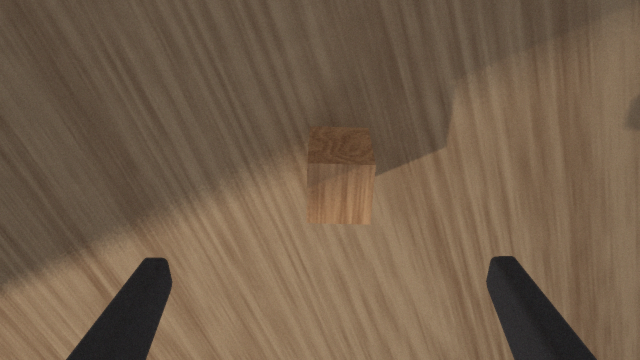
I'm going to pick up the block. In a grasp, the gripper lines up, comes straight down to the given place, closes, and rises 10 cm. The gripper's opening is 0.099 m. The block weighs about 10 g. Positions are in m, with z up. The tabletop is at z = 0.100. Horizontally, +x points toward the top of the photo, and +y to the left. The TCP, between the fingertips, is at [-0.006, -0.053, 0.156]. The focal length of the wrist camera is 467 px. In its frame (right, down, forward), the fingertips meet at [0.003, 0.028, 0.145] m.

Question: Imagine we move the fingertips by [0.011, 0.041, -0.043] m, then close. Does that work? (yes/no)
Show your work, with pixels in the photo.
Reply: Open fingertips: [90, 175] and [349, 173]
Their height above the table: 0.013 m
Way in: a finger hits the block at [354, 211].
Answer: no

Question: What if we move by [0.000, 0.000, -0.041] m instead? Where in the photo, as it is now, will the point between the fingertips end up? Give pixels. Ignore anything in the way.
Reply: [327, 200]

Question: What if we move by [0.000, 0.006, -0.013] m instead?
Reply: [309, 246]

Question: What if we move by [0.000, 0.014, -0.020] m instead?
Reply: [288, 232]

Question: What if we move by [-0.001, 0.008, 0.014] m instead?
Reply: [300, 304]

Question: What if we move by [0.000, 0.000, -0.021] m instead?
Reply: [328, 232]

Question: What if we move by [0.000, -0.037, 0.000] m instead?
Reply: [448, 271]

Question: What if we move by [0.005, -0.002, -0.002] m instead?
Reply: [334, 252]
